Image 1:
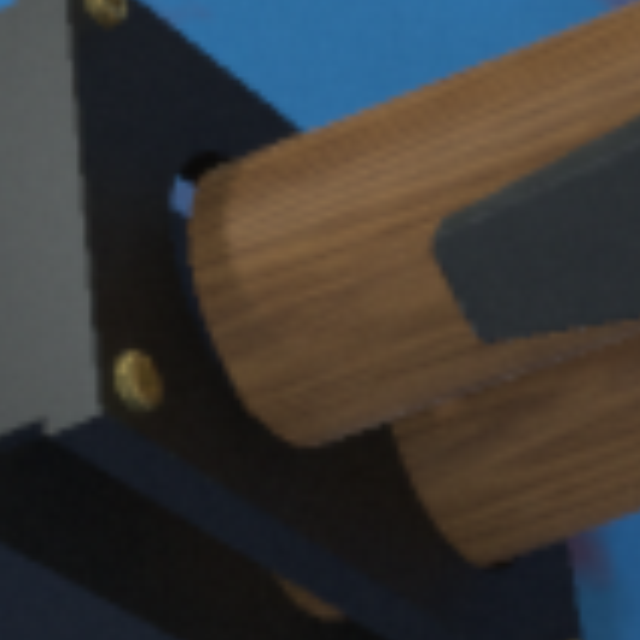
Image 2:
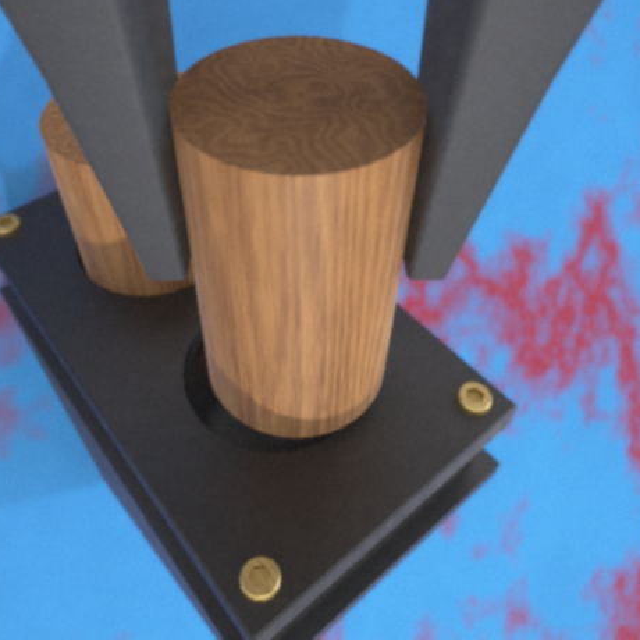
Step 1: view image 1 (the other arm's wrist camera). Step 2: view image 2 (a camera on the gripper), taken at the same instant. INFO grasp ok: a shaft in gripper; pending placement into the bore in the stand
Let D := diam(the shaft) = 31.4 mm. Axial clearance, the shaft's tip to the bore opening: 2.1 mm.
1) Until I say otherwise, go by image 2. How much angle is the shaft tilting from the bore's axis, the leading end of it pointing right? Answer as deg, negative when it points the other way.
0

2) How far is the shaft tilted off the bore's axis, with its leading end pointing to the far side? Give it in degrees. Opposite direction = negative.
-2

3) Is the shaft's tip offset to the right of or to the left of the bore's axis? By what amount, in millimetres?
Right, 3.7 mm

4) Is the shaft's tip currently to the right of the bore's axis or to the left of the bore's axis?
Right

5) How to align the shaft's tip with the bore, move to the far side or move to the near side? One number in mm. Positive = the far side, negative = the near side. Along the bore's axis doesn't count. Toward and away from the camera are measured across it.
-0.3
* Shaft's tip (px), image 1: (268, 306)
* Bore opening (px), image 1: (259, 295)
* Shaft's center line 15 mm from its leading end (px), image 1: (390, 260)
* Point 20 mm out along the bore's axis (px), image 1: (418, 229)
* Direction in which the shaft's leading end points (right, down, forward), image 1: [-0.86, 0.32, 0.40]
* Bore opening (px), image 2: (275, 366)
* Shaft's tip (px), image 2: (296, 358)
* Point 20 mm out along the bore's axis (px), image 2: (273, 296)
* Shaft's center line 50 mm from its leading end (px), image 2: (297, 122)
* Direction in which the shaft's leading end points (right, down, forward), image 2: [0.00, 0.72, 0.70]
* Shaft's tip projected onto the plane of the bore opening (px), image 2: (296, 364)
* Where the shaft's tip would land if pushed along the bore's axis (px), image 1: (251, 313)
